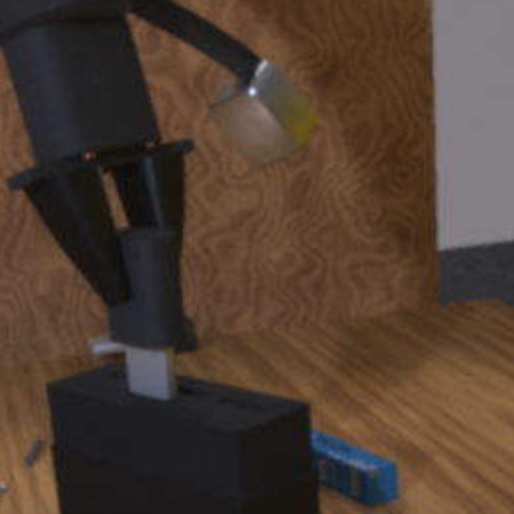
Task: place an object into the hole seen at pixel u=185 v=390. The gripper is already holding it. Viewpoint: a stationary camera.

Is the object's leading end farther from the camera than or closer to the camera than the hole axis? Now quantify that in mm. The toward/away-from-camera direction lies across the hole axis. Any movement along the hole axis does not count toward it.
Hard to tell from this view: somewhere between 3 mm closer and 11 mm farther. A closer look or another angle would help.
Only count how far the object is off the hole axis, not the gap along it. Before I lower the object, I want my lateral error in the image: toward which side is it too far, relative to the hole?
The left.
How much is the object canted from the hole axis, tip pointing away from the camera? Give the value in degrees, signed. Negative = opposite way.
0.0
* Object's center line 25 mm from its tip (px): [148, 340]
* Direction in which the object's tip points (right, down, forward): [0.07, 0.93, 0.36]
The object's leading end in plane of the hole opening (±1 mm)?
Yes
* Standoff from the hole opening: 0 mm
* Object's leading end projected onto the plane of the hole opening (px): [153, 394]
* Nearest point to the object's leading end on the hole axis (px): [185, 390]
